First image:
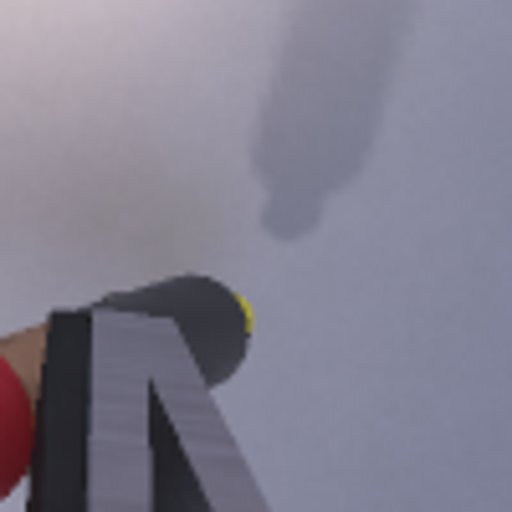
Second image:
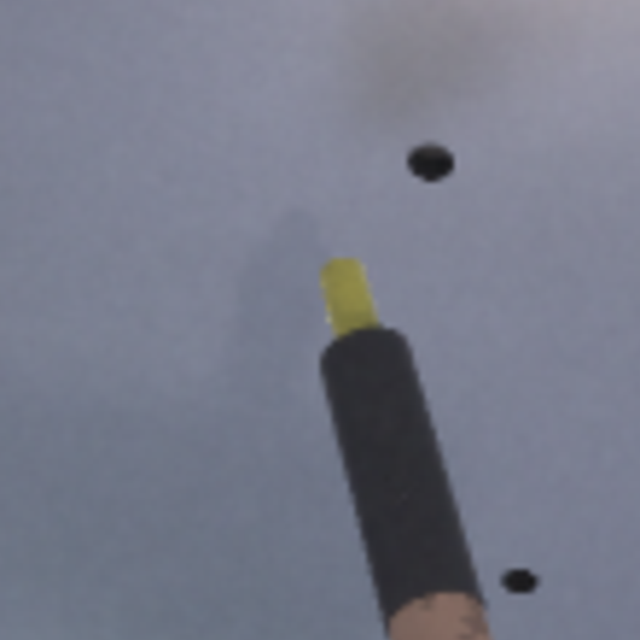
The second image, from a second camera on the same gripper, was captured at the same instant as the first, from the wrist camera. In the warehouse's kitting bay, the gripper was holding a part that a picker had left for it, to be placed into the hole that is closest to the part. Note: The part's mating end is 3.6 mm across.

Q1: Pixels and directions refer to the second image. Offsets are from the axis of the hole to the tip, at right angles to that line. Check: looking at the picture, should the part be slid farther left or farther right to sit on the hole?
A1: Farther right
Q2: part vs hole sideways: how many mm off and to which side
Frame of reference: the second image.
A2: 5.7 mm, left
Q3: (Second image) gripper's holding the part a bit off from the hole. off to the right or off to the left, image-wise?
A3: to the left
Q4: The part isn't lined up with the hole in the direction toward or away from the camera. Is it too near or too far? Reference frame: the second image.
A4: Too far
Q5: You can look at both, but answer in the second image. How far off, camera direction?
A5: 3.4 mm too far from the camera.
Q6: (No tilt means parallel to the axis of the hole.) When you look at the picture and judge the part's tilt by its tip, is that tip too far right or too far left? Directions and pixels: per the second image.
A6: The tip is too far left.
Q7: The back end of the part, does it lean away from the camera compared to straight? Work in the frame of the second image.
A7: Yes
